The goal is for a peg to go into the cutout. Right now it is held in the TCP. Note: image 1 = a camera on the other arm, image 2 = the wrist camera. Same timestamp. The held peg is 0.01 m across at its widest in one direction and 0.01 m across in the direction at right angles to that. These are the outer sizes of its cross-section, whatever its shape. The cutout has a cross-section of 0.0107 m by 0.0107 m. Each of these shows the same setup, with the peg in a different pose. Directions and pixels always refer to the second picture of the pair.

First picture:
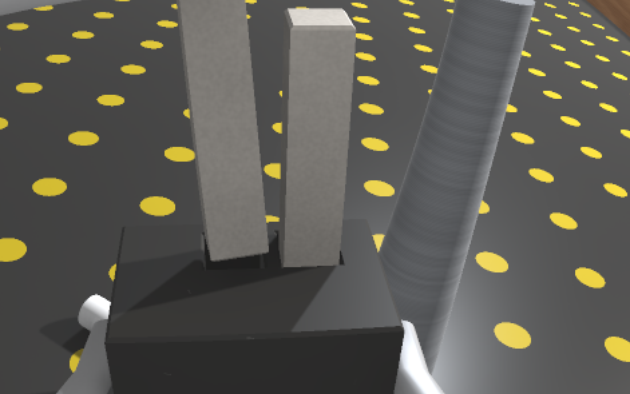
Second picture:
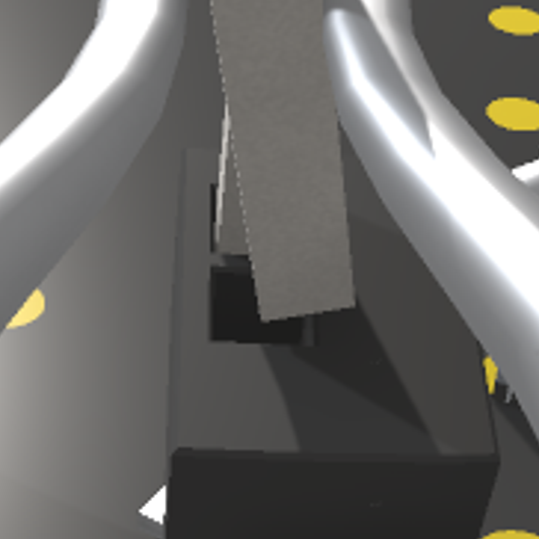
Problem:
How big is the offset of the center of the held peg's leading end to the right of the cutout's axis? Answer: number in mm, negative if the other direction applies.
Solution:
3.8
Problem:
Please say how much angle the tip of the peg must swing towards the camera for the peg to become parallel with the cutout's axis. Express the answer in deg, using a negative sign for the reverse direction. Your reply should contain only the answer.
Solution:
6
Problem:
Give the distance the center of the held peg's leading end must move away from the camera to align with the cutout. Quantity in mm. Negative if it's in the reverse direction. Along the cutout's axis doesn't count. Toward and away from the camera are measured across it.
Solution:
-0.9
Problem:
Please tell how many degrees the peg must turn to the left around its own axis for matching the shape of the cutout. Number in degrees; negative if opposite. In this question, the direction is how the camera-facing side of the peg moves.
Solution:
6
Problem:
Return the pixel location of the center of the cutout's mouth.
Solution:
(263, 305)

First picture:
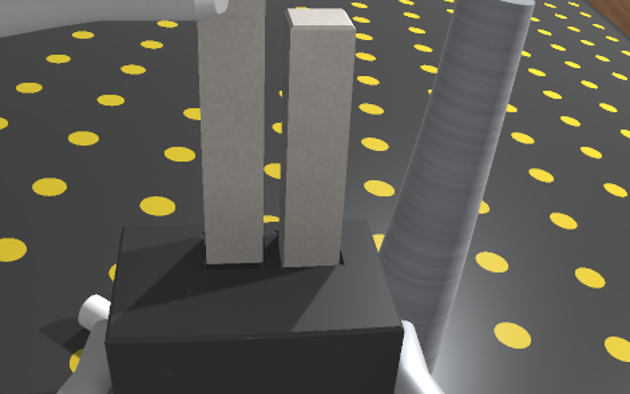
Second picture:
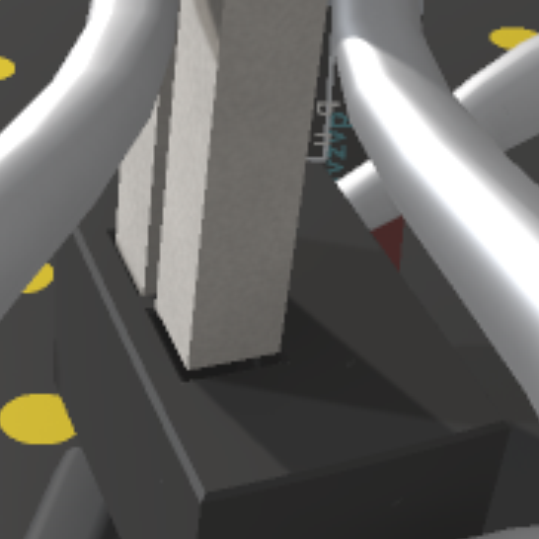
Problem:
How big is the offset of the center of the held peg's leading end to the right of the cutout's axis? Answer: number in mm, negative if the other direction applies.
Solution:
-0.1
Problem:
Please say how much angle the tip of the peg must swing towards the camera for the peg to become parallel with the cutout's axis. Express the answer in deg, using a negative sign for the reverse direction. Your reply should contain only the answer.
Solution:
0
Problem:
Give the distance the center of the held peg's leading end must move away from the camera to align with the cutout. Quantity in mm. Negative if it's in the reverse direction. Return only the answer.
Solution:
-0.1
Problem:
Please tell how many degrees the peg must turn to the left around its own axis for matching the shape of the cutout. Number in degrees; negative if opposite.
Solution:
0
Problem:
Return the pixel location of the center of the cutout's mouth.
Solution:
(216, 335)

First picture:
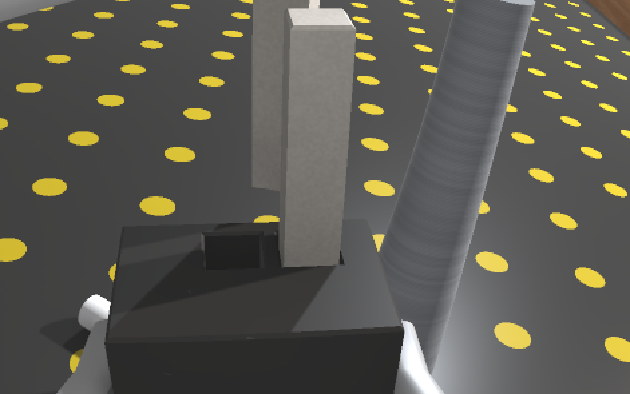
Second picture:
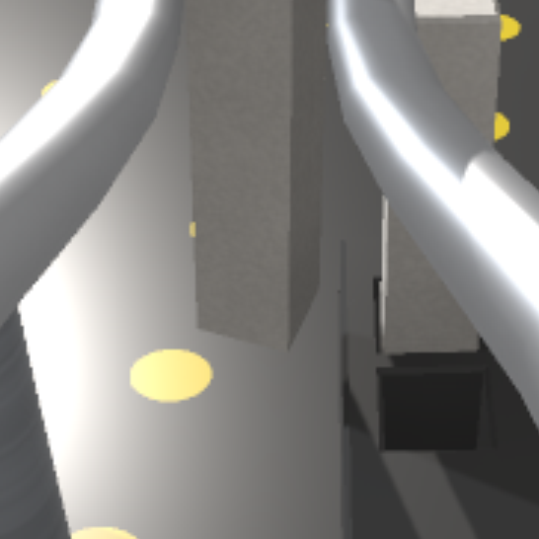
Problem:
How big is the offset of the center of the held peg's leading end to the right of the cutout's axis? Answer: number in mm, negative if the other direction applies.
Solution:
-18.4
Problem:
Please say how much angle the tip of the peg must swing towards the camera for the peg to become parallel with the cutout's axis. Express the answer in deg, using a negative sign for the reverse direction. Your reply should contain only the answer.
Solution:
0
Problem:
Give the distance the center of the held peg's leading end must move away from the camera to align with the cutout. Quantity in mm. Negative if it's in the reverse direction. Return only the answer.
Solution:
-10.2
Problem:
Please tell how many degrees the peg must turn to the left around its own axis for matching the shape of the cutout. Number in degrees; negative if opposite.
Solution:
-19
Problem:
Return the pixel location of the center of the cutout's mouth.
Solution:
(435, 408)

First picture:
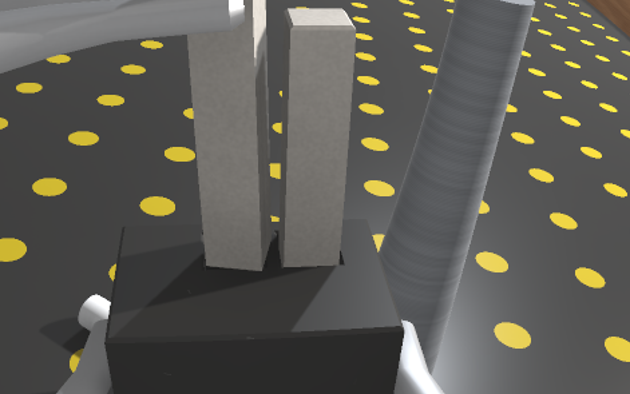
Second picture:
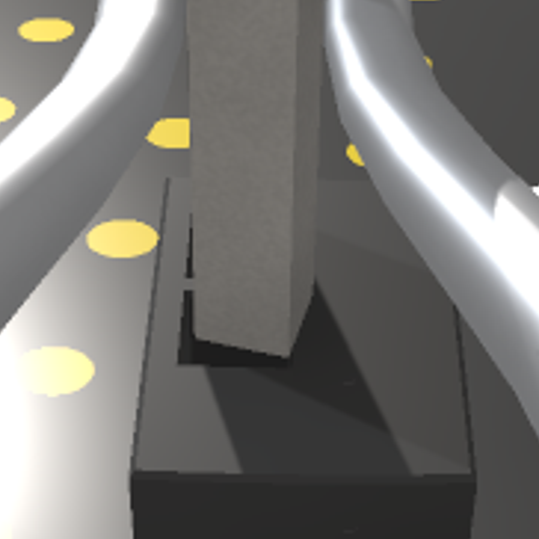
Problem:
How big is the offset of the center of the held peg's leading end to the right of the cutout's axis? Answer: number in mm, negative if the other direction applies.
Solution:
1.9
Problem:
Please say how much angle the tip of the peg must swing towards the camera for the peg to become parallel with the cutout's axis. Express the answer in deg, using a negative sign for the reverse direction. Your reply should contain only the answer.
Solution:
2
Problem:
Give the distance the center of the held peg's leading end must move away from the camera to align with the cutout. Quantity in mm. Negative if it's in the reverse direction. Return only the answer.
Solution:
-1.0
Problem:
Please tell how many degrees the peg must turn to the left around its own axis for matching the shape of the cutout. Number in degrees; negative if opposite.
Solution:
-14
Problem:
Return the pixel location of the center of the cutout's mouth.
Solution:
(236, 328)

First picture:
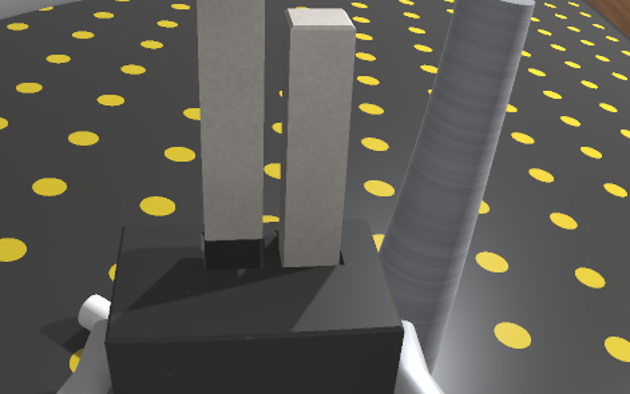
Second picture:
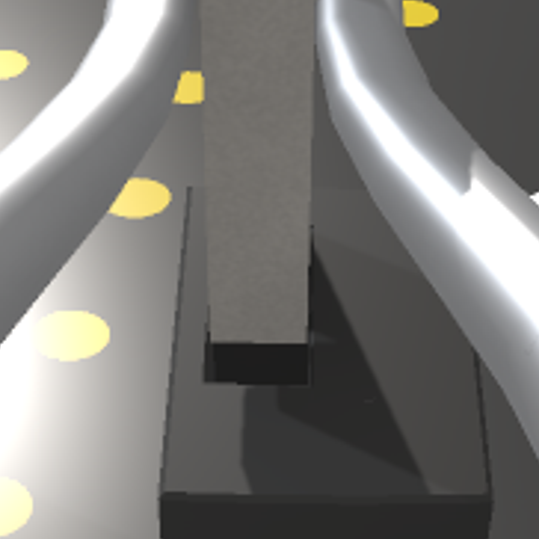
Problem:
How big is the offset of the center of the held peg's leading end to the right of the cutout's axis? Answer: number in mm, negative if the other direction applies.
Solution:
0.0
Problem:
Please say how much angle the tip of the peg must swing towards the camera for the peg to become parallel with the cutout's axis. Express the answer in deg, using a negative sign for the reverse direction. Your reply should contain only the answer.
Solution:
0
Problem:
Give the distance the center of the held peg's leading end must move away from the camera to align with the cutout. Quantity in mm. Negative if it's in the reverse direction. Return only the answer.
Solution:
0.0
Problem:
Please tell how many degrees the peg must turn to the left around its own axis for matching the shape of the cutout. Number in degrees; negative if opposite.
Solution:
0
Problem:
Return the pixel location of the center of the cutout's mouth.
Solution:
(259, 345)
